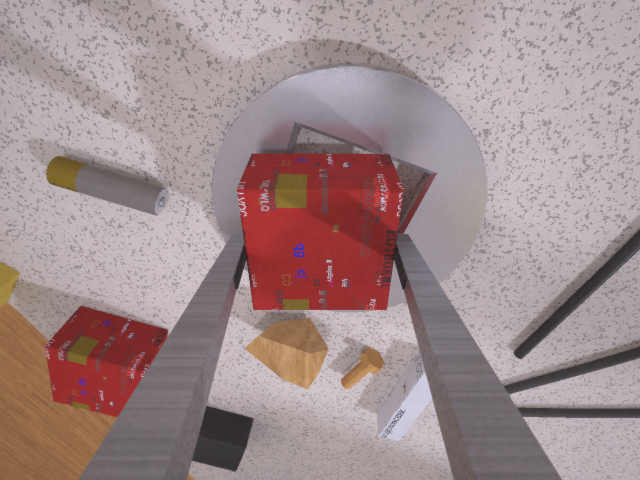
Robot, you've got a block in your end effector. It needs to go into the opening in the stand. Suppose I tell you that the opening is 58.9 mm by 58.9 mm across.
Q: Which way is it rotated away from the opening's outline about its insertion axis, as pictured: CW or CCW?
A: CCW
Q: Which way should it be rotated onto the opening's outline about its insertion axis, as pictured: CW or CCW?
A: CW
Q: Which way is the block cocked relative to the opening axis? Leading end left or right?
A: left
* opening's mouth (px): (341, 210)
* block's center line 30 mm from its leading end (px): (320, 251)
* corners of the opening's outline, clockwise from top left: (298, 127), (430, 175), (375, 276), (263, 240)
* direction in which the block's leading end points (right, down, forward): [0.00, -0.56, 0.83]
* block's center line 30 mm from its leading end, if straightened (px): (314, 250)
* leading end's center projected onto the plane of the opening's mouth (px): (321, 208)
